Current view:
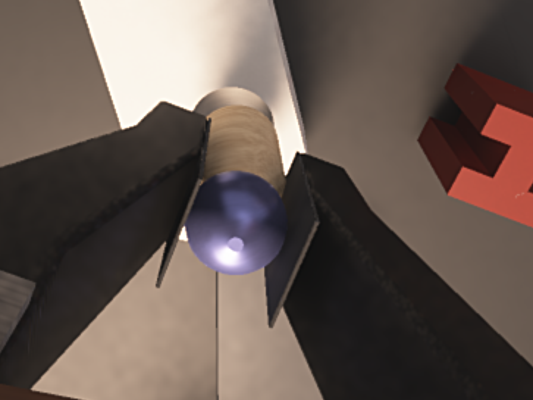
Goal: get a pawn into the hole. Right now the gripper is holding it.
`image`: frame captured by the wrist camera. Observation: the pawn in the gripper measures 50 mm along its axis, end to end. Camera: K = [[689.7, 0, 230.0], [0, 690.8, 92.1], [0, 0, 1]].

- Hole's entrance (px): (231, 128)
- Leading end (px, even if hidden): (236, 145)
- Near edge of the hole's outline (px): (236, 87)
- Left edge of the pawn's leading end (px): (197, 141)
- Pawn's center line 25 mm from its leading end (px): (236, 185)
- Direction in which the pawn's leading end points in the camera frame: [0.01, -0.23, 0.97]
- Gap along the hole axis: 7 mm
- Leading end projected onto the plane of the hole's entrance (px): (237, 133)
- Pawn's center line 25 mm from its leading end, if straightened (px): (231, 195)
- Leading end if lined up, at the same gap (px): (230, 139)
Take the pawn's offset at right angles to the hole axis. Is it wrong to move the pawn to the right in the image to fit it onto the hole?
Yes
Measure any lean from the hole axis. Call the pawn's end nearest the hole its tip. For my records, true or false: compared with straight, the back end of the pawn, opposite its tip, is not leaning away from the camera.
True
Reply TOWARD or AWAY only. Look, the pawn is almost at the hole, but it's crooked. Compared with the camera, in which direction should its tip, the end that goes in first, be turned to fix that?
TOWARD
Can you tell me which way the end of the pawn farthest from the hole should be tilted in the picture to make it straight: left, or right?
Left
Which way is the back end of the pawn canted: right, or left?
It's canted right.
